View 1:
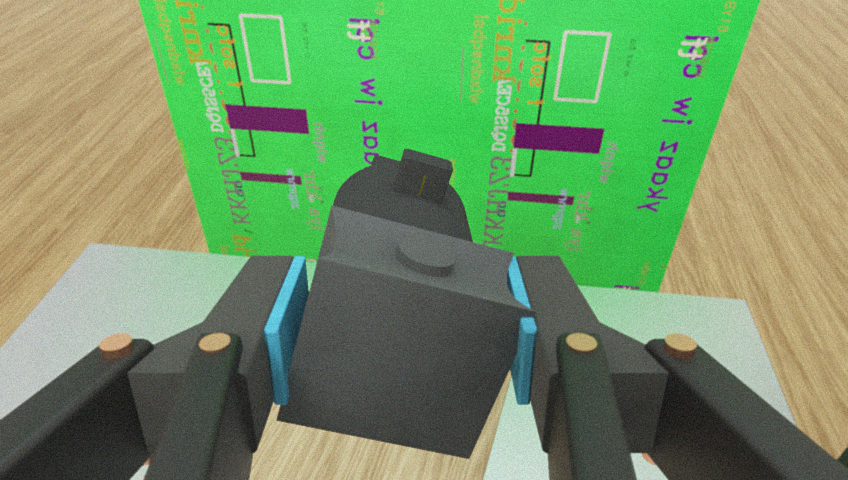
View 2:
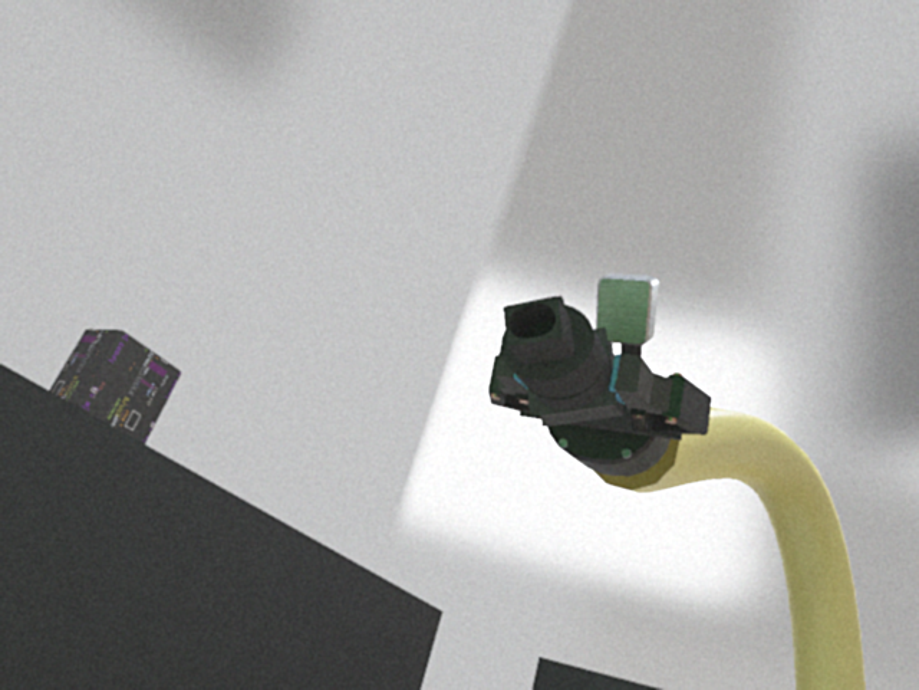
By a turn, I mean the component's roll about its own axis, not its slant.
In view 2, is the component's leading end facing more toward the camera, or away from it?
toward

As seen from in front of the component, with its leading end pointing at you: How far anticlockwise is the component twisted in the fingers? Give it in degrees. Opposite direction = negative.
+17

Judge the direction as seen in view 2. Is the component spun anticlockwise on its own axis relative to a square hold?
yes

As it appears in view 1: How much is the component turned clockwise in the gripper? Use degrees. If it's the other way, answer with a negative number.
+17

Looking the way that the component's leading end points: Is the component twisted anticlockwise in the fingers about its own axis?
no
